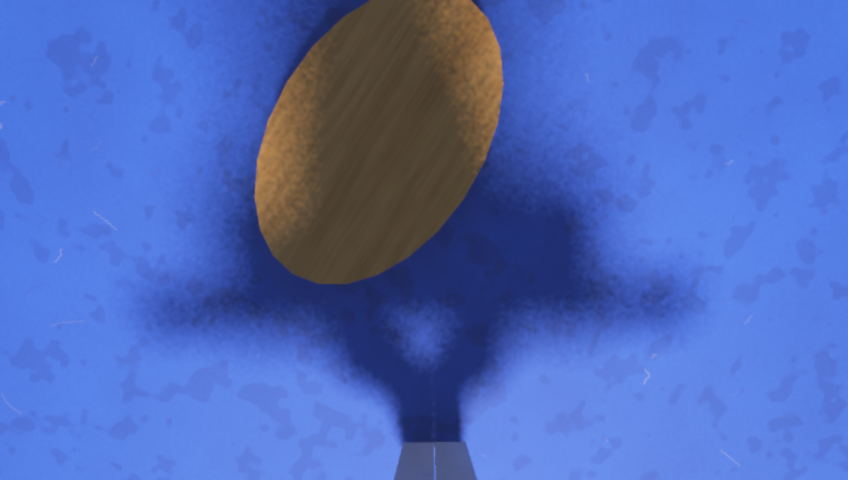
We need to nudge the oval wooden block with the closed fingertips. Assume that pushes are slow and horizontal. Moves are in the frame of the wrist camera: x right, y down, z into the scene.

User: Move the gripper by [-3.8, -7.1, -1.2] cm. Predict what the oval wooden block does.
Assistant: It slides, and turns clockwise by about 35° (seen from above).
